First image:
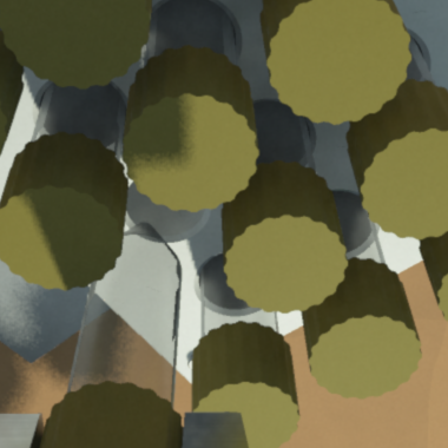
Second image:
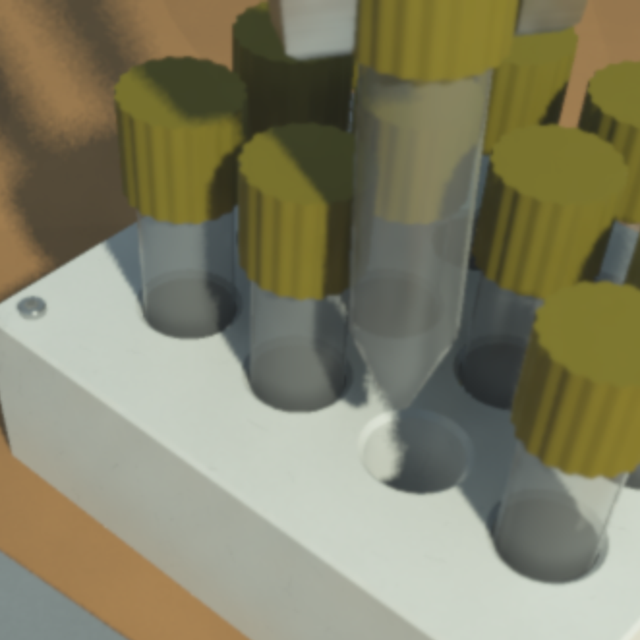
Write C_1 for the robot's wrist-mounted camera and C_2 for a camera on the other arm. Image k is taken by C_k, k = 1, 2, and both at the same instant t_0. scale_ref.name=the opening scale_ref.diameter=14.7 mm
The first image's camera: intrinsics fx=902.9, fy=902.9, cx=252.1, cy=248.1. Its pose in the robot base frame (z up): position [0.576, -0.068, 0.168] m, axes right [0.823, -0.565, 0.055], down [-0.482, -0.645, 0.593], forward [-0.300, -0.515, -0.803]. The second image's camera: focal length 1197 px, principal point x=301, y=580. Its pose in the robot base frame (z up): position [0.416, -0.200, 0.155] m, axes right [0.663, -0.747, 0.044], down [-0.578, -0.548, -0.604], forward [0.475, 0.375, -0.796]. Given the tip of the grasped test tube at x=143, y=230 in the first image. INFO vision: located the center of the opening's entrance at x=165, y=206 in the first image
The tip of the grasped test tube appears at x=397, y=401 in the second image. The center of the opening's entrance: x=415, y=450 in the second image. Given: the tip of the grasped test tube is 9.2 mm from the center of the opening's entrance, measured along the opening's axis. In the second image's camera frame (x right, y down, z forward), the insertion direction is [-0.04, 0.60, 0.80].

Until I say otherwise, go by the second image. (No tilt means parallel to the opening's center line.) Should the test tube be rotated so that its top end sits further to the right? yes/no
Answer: yes
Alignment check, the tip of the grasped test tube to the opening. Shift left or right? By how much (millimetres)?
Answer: 3.6 mm right
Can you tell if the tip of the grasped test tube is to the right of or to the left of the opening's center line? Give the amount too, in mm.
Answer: 3.6 mm left
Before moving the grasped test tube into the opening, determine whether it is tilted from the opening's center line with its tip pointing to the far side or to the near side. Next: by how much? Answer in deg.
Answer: 3° to the near side
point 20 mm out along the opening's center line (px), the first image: x=162, y=274
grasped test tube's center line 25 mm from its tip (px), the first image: x=131, y=318
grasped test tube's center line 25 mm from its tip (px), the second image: x=410, y=241
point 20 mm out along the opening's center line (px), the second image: x=434, y=342
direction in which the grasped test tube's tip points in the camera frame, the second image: [0.00, 0.65, 0.76]
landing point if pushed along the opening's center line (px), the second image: x=390, y=448
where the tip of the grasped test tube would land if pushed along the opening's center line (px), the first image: x=145, y=201
